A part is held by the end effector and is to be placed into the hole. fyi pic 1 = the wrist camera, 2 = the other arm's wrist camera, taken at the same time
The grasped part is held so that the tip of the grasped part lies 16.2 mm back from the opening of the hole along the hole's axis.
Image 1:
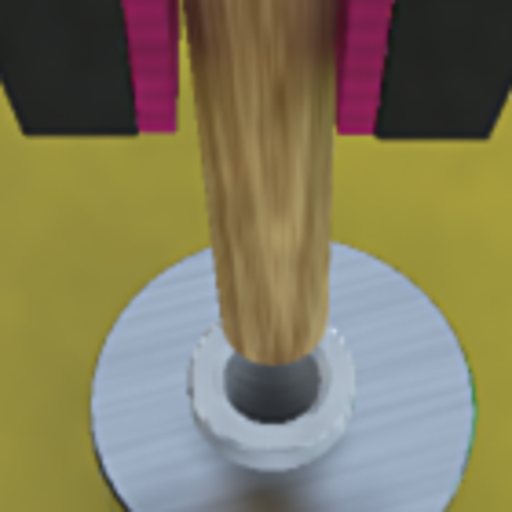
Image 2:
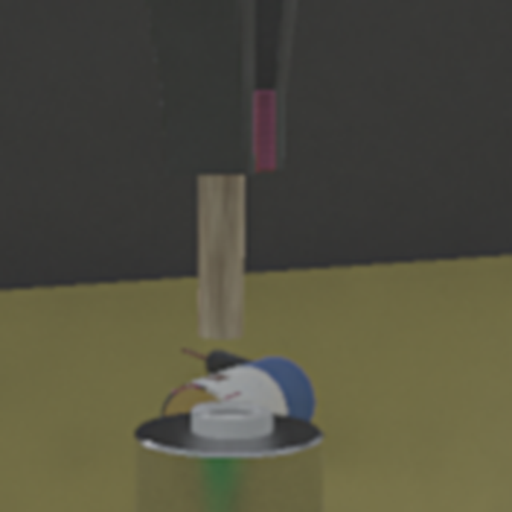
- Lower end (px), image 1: (274, 316)
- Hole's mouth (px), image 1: (271, 375)
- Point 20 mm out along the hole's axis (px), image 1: (275, 272)
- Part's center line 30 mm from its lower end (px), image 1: (265, 102)
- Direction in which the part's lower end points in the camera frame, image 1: [0.03, 0.34, 0.94]
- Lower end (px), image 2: (220, 335)
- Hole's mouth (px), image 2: (231, 409)
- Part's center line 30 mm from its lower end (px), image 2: (221, 199)
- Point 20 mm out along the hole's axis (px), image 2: (230, 319)
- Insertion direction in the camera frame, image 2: [0.01, 1.00, 0.04]
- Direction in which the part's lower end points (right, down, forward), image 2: [0.00, 1.00, 0.00]
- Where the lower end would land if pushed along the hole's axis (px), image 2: (221, 408)
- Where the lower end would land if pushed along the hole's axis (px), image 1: (271, 395)
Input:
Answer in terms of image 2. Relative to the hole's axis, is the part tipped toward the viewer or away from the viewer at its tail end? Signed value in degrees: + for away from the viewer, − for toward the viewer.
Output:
2
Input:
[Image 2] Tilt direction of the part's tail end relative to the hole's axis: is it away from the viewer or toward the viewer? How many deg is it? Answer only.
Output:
Away, 2 degrees
